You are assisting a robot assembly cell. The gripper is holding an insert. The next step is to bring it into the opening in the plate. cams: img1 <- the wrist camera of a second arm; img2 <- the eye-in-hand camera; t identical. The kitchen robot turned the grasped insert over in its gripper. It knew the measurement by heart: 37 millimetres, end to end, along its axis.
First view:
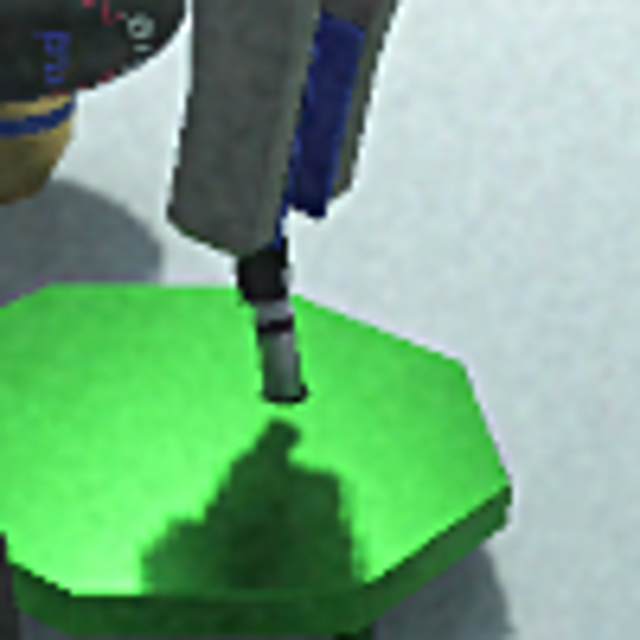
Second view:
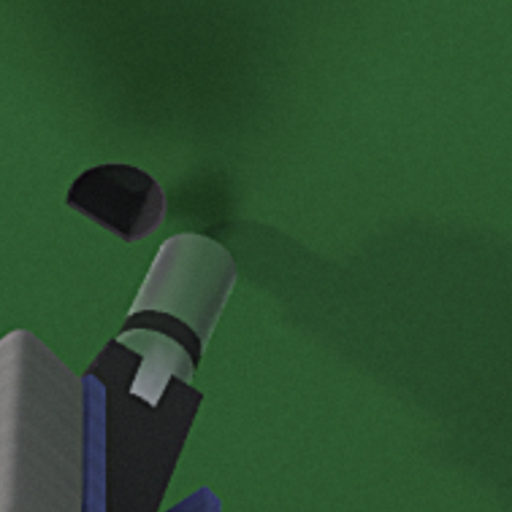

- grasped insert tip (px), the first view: [281, 394]
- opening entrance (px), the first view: [281, 391]
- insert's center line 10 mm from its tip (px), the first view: [268, 309]
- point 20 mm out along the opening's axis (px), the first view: [292, 235]
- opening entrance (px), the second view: [116, 203]
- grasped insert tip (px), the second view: [198, 262]
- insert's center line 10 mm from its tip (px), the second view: [149, 368]
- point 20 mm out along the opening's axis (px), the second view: [94, 403]
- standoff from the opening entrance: 3.0 mm
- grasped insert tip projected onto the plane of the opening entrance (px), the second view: [200, 234]
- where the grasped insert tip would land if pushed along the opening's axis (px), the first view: [279, 417]

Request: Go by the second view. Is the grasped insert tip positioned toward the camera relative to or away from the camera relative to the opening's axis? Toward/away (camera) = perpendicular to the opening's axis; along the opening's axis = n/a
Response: away

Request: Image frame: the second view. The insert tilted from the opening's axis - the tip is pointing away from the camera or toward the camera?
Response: toward

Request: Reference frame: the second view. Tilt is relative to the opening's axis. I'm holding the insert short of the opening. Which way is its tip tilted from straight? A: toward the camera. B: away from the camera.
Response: A

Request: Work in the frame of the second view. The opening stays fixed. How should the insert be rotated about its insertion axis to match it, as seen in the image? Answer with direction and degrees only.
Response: clockwise 9 degrees

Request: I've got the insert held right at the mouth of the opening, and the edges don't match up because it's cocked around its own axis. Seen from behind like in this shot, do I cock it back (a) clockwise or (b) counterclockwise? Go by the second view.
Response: a

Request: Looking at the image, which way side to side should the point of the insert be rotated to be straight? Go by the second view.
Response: Left

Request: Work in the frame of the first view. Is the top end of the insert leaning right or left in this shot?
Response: Left.
